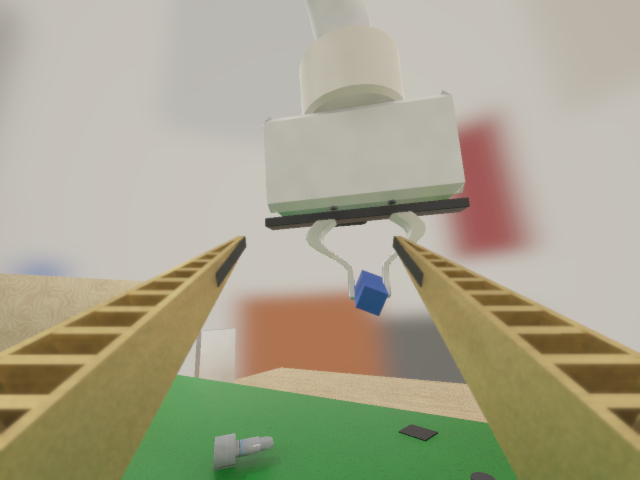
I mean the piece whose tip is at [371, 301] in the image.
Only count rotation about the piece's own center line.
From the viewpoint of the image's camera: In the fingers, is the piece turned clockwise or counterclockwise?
Clockwise

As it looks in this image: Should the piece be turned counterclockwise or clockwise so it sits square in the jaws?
Counterclockwise

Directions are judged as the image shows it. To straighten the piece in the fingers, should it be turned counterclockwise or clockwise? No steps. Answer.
Counterclockwise

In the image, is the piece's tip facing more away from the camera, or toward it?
Toward

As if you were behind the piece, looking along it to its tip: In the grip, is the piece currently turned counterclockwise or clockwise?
Counterclockwise
